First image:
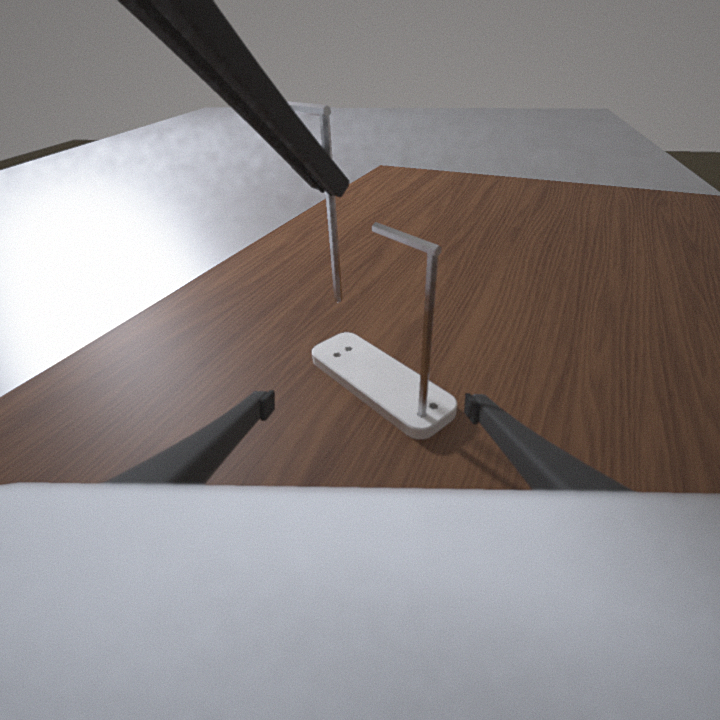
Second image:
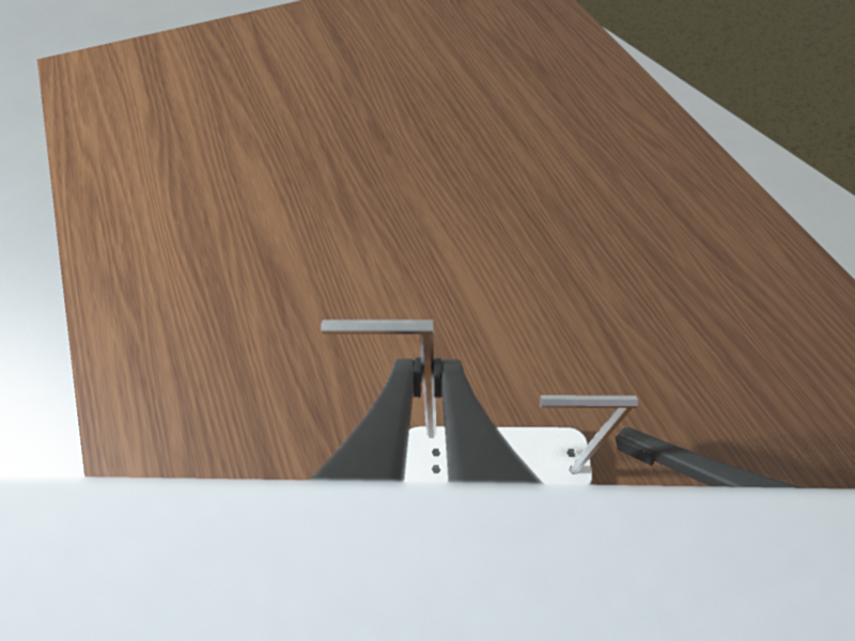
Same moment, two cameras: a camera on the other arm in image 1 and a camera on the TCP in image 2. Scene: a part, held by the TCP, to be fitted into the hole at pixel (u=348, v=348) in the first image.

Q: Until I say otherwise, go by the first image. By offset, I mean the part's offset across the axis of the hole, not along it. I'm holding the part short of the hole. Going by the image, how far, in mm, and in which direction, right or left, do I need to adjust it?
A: 3.1 mm, right
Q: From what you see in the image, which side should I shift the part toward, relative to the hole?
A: The right
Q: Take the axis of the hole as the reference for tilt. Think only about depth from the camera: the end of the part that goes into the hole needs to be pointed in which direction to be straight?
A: Away from the camera
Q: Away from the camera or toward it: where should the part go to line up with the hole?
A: Toward it
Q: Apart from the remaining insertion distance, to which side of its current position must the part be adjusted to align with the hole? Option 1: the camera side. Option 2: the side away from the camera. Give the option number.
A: 1
